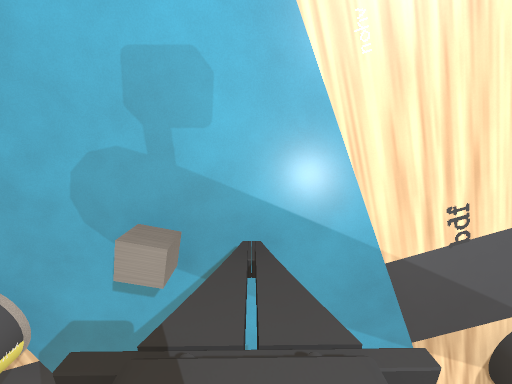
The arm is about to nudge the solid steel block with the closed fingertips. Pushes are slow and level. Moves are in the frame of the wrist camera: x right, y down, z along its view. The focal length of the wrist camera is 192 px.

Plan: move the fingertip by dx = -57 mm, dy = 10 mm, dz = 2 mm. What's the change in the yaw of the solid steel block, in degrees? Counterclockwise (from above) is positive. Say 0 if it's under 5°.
-14

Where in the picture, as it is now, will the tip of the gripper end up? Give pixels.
[165, 263]

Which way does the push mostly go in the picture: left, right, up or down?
left

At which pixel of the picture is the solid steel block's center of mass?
[149, 254]
